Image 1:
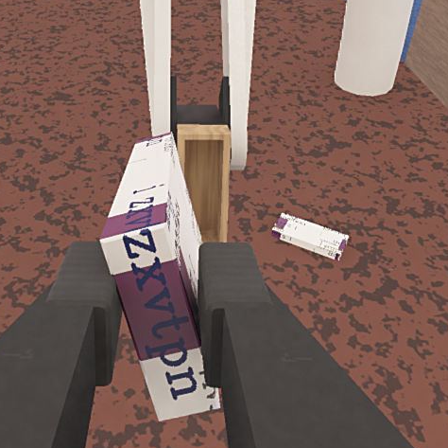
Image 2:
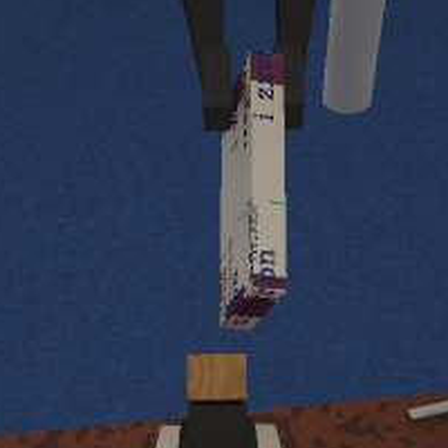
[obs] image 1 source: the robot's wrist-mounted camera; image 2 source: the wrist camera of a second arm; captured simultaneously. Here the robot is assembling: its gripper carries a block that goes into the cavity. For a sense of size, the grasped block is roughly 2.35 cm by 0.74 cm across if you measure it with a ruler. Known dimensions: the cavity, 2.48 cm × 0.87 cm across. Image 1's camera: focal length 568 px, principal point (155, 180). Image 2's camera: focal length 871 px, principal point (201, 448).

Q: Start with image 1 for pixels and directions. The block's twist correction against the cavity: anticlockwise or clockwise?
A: The twist correction is clockwise.
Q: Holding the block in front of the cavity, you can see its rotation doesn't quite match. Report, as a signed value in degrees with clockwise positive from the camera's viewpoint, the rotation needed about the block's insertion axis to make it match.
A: +16 degrees
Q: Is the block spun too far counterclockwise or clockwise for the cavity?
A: Counterclockwise
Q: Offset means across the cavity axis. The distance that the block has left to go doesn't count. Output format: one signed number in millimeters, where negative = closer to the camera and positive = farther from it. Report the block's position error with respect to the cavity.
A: -5
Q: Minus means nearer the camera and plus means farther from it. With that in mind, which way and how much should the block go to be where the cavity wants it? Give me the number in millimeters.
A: +5 mm
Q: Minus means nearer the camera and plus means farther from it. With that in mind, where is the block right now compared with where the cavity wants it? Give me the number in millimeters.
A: -5 mm
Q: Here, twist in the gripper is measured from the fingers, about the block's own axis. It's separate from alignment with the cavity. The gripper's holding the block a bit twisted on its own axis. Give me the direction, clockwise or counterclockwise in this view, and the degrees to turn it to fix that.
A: Clockwise, 16°
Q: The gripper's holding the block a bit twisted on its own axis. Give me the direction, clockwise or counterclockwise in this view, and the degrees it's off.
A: Counterclockwise, 16°
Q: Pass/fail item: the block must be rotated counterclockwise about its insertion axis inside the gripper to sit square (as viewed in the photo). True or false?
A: False
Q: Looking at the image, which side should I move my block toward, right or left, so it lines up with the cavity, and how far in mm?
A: Right, 7 mm
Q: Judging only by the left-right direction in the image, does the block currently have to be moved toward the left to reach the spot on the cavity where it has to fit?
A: No
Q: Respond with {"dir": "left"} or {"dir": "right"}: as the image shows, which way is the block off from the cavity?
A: {"dir": "left"}
